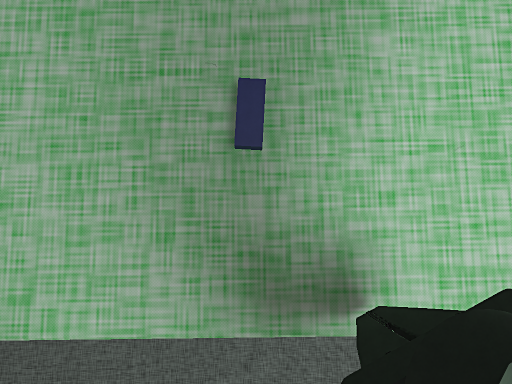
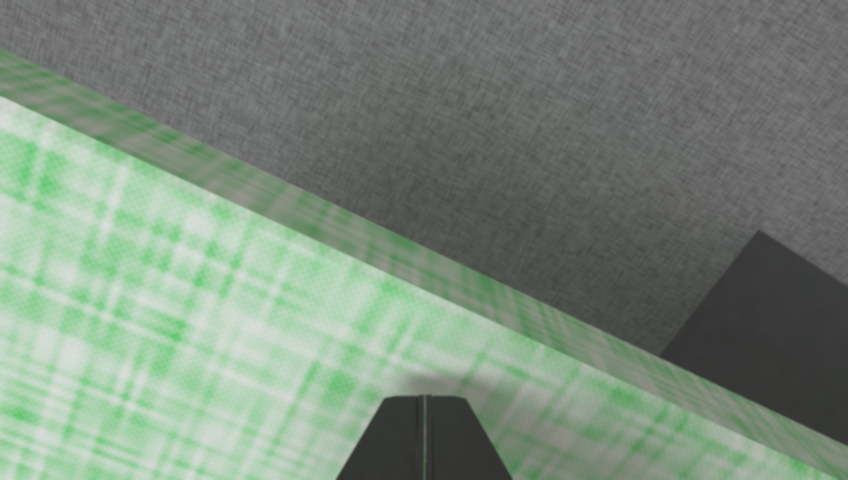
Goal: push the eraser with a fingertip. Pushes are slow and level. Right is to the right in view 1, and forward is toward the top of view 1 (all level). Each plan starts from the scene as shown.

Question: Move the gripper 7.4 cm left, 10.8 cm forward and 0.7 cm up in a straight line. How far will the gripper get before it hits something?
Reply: All the way

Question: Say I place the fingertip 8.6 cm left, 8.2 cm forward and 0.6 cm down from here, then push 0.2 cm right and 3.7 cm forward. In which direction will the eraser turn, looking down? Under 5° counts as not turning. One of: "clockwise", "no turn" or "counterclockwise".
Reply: no turn

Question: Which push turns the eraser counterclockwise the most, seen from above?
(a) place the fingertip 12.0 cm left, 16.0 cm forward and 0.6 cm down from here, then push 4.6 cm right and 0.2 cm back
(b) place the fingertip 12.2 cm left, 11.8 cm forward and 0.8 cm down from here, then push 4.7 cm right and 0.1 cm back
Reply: (b)

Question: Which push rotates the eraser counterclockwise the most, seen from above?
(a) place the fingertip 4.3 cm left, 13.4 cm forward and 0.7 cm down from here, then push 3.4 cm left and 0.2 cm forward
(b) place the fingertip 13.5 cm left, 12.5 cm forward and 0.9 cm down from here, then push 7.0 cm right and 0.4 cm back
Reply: (b)
